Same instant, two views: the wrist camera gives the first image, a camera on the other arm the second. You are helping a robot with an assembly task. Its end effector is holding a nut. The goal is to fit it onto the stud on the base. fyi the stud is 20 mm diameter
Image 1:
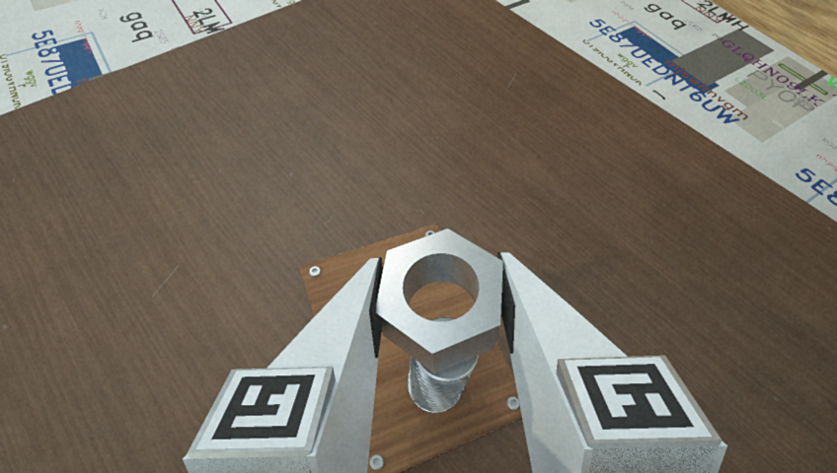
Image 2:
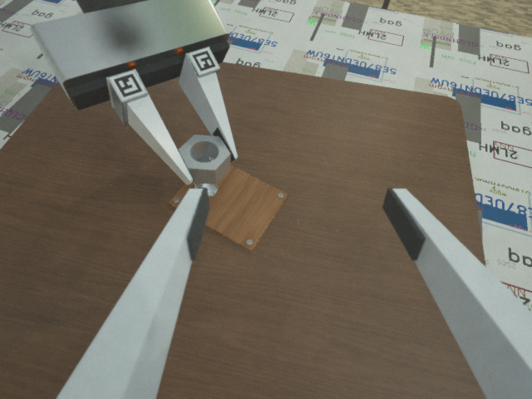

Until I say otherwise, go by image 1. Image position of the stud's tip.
(446,347)
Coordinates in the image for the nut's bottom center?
(441,312)
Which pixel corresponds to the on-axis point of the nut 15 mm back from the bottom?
(440,289)
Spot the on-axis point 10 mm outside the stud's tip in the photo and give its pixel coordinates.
(450,334)
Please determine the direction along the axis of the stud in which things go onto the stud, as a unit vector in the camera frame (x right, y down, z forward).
[-0.05, 0.54, 0.84]
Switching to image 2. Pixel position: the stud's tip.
(198,161)
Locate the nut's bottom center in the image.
(206,166)
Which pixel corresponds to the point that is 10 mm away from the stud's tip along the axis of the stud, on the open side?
(196,153)
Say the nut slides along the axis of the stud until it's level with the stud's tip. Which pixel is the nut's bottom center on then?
(206,168)
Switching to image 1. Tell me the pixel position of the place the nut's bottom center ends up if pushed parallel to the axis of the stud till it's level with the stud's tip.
(440,315)
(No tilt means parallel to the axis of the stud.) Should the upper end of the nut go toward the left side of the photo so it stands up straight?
No
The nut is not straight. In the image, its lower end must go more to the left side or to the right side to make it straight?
left
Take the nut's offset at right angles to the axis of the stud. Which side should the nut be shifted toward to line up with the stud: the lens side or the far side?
the lens side
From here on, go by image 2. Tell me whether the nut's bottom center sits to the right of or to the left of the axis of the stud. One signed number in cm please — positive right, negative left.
+0.43
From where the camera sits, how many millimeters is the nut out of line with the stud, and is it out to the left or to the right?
4.3 mm, to the right
